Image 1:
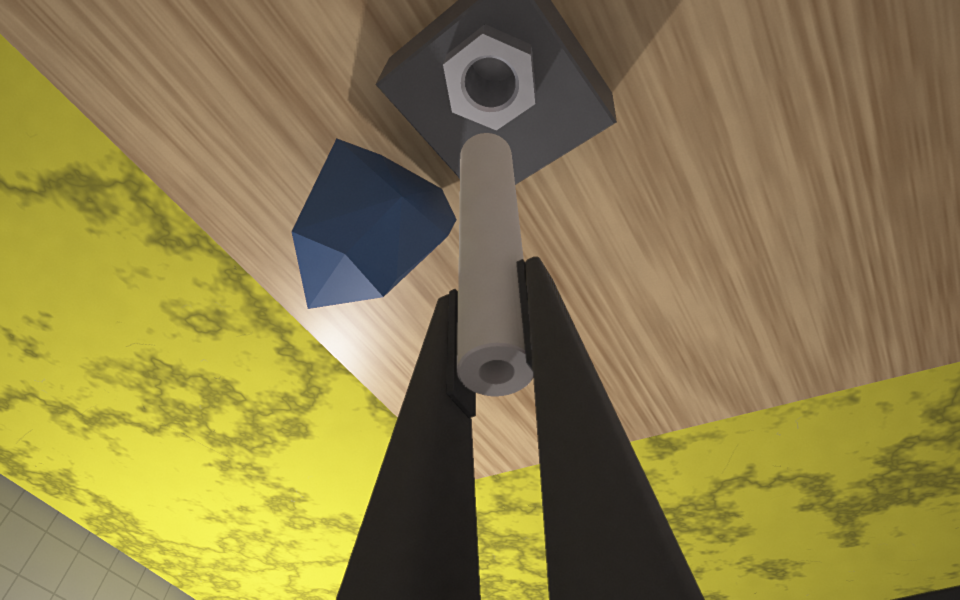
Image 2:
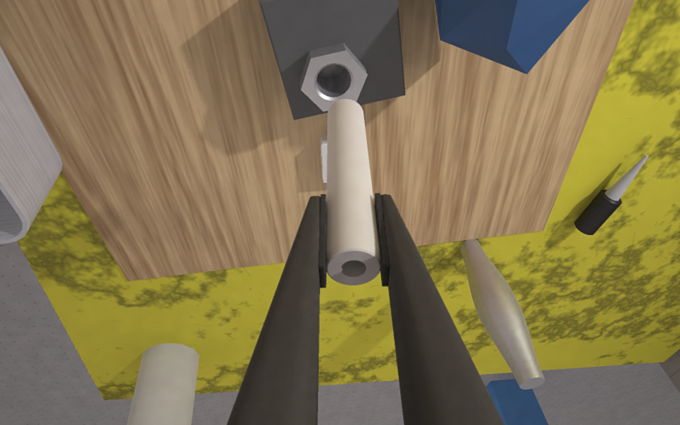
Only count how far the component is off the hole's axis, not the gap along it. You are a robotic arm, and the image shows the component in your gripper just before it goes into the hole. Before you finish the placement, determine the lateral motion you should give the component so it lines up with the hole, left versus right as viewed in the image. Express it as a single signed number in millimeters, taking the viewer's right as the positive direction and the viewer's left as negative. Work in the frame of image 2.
-1.4 mm
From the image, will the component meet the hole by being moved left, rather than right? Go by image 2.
Yes
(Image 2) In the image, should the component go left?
Yes
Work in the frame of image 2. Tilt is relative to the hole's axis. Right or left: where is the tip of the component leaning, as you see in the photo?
right
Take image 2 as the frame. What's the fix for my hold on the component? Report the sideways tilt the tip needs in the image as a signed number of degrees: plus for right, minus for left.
-5.5°
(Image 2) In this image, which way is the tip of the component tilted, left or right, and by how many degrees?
Right, 5.5 degrees
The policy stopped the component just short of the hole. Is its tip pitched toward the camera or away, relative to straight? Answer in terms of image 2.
Its tip is pitched away from the camera.
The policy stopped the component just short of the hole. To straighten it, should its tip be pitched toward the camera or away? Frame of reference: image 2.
Its tip should be pitched toward the camera.
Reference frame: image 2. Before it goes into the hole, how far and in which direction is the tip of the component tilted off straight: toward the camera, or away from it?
3.1° away from the camera
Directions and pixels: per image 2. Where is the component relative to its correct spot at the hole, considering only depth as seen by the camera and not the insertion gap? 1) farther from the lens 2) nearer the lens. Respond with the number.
2
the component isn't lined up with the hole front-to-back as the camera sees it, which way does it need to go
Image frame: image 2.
back, away from the camera
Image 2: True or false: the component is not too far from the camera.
True
